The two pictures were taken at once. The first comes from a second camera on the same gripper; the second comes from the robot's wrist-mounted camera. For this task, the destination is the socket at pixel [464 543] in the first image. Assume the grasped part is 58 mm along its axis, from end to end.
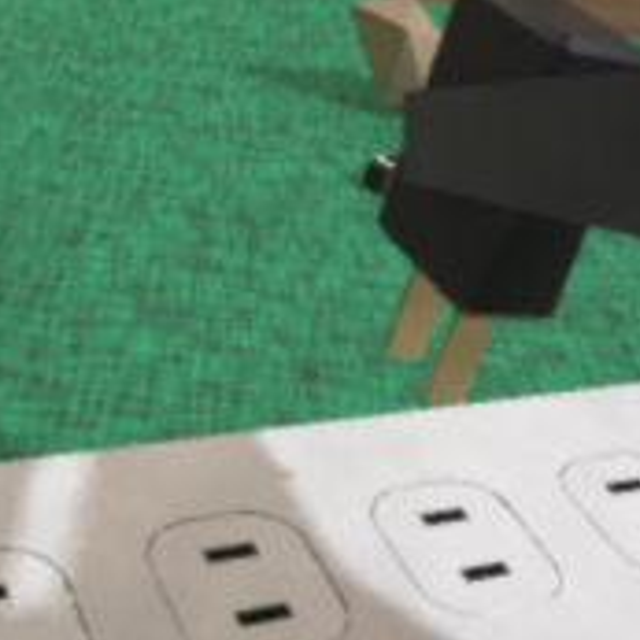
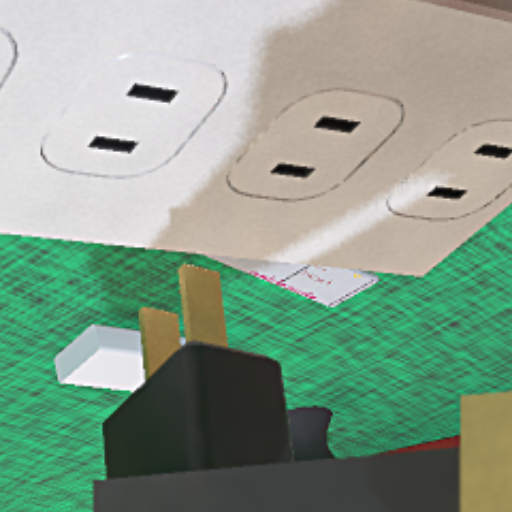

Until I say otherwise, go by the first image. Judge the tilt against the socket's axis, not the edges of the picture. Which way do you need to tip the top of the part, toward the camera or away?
toward
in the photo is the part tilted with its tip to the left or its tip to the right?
left
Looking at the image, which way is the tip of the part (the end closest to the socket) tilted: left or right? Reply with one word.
left
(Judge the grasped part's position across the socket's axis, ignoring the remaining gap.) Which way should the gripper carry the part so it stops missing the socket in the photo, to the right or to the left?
It should carry it to the right.
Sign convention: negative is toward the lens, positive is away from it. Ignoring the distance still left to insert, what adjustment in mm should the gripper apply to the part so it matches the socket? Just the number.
-3.1
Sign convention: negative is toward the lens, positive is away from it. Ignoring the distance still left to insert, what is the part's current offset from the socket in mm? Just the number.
3.1
